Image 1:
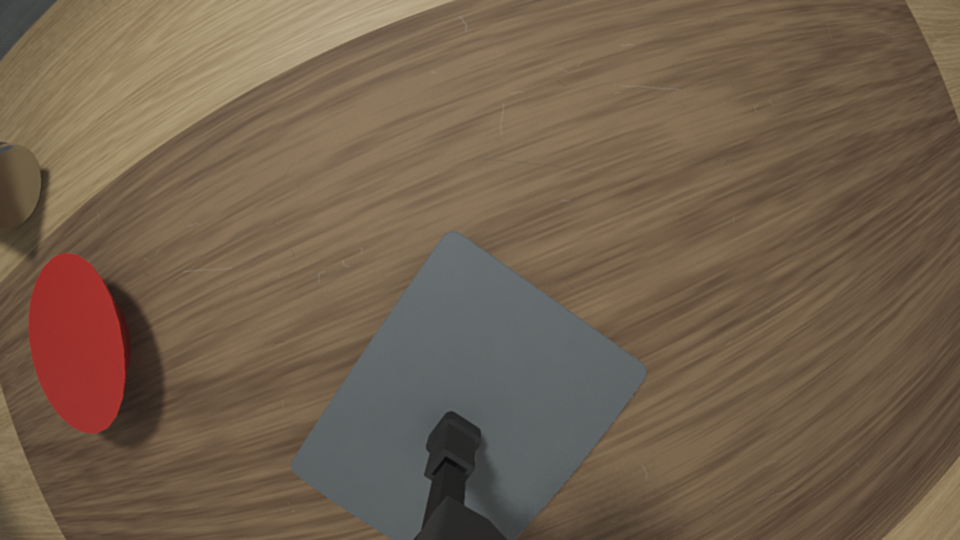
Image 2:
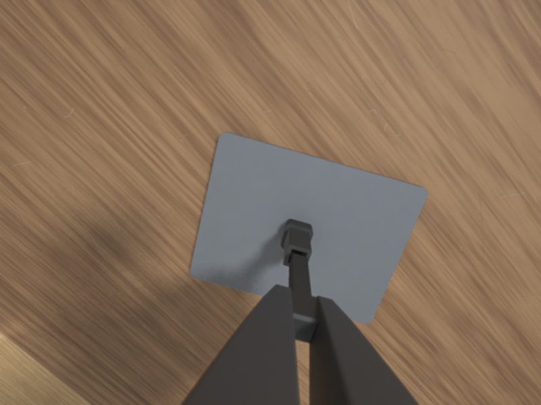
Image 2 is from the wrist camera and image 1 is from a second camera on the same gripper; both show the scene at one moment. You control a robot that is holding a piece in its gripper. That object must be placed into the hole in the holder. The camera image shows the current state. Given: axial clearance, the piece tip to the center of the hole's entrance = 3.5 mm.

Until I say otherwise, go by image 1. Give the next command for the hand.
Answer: It's lined up and straight, so slide it straight in.
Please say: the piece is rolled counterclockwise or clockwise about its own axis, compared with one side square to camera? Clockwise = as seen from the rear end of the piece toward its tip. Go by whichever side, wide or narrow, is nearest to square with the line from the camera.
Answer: Clockwise
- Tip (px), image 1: (449, 476)
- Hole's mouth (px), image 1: (449, 472)
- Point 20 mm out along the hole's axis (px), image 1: (444, 504)
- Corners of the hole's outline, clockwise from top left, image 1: (445, 455), (467, 469), (452, 487), (431, 474)
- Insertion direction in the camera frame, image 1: [0.00, 0.00, 1.00]
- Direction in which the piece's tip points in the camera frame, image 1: [0.00, 0.01, 1.00]
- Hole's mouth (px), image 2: (297, 257)
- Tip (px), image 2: (298, 261)
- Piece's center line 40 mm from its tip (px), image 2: (300, 314)
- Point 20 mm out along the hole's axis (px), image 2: (298, 279)
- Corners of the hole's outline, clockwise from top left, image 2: (291, 248), (307, 253), (302, 267), (287, 262)
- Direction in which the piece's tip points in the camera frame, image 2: [0.06, -0.30, 0.95]
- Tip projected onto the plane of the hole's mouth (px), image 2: (297, 258)
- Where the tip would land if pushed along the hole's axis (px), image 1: (449, 471)
